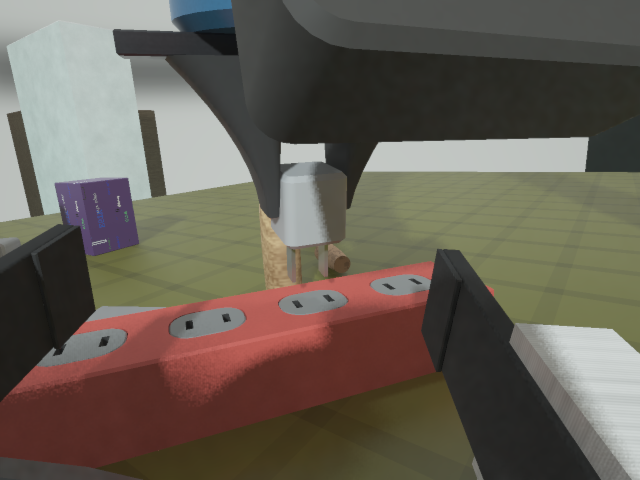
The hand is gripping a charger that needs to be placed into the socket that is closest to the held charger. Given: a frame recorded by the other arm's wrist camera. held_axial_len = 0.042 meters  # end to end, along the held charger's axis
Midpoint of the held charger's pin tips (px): (307, 276)
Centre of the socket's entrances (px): (313, 301)
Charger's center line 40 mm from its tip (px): (306, 172)
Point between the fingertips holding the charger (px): (305, 209)
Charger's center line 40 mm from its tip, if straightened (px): (300, 170)
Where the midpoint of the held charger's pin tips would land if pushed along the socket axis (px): (309, 299)
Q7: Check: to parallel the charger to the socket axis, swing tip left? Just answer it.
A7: No
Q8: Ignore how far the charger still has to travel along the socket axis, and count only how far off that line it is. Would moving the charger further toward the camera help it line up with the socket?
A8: Yes
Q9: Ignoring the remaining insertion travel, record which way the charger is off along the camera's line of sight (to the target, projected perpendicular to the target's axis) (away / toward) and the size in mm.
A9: Away, 1.5 mm
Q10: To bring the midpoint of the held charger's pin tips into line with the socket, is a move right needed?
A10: Yes
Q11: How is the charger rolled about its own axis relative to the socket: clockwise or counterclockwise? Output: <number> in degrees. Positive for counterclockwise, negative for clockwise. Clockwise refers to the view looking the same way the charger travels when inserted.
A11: 1
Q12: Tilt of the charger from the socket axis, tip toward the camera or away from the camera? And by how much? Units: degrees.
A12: Away, 8°
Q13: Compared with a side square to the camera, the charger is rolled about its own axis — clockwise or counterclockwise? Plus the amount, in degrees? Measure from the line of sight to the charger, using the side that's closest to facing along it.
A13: Counterclockwise, 19°
